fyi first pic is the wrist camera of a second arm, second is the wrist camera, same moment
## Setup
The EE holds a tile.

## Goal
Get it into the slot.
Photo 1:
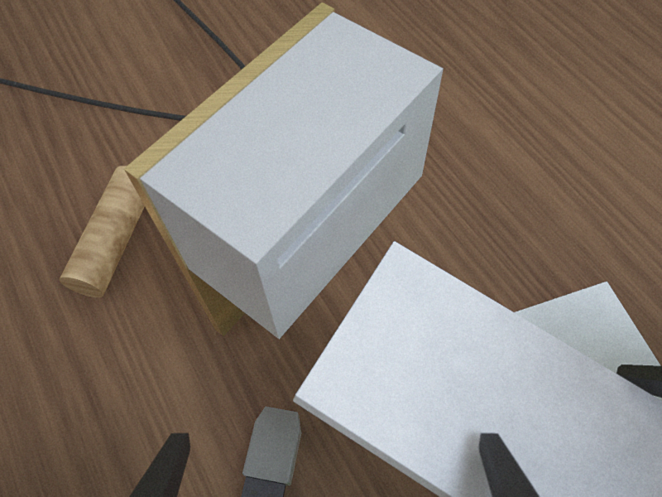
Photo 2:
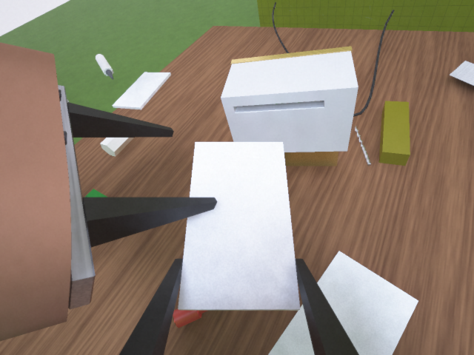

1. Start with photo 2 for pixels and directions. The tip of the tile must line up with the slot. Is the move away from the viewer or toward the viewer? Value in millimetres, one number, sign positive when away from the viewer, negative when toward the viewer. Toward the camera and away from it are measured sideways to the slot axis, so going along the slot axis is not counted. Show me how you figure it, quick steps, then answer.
Photo 2: tip at x=239, y=143, slot at x=277, y=107
Photo 1: tip at x=348, y=313, slot at x=346, y=191
Let g be the gap along the axis, d the offset away from photo 2's camera, and s the offset to the right in photo 2
s ≈ -18.3 mm
In photo 2 it looks 22.5 mm out along the axis: 0.61 g + 0.79 d + 0.08 s = 22.5
In photo 1 it looks 16.2 mm out along the axis: 0.94 g + 0.25 d + 0.25 s = 16.2
Solving: g = 17.7 mm, d = 16.7 mm
Answer: -16.7
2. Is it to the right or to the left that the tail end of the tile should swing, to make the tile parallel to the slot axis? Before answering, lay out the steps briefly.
Tip at x=239, y=143
50 mm back along its center line: x=239, y=225
If it were straight, that would be at x=222, y=218
The difference has a component of 17.1 px to the right
At about 2.06 px/mm, that's 17.1 / 2.06 = 8.3 mm
Its tail end leans asin(8.3 / 50) = 10° that way, so its tip points to the left
Answer: left
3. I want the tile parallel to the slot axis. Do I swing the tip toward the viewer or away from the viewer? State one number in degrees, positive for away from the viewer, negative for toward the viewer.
7
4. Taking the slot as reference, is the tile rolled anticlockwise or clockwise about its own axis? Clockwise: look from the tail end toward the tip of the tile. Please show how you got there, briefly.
Across its tip, its midline runs from x=195, y=143 to x=282, y=143
Matched to the slot, that would run from x=198, y=148 to x=282, y=138
So it's rolled about 12° clockwise
Answer: clockwise
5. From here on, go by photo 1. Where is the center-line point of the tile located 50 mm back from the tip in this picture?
x=529, y=425
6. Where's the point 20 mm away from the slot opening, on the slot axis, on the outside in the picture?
x=412, y=233
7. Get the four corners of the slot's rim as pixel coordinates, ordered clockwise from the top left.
x=405, y=123, x=404, y=134, x=280, y=267, x=278, y=259
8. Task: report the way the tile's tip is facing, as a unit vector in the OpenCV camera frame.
[-0.85, -0.52, 0.11]
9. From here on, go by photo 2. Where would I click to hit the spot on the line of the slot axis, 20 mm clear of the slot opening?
x=274, y=130
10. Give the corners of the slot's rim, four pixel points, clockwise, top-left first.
x=233, y=106, x=324, y=100, x=323, y=107, x=234, y=112
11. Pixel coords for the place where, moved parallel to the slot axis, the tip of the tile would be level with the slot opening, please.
x=243, y=123
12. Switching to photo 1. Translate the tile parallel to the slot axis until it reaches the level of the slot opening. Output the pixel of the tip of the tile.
x=293, y=273
